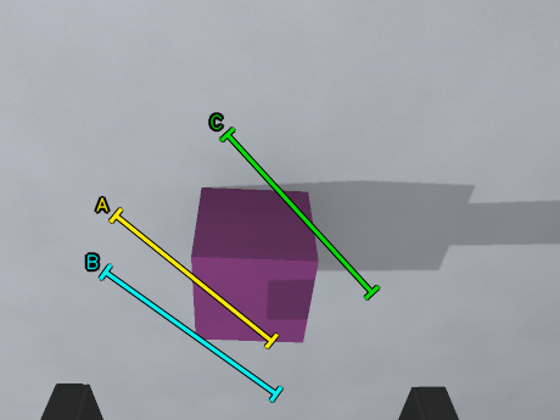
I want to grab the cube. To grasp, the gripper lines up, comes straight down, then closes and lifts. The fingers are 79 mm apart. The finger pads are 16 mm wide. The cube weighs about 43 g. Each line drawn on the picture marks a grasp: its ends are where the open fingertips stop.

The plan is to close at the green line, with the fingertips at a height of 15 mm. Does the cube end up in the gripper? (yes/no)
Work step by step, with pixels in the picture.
Open fingertips: [227, 134] and [371, 292]
Way in: clear.
The fingers overlap it by 21 mm from their tips.
They meet a corner or a slope.
That's too steep for friction to hold.
Answer: no
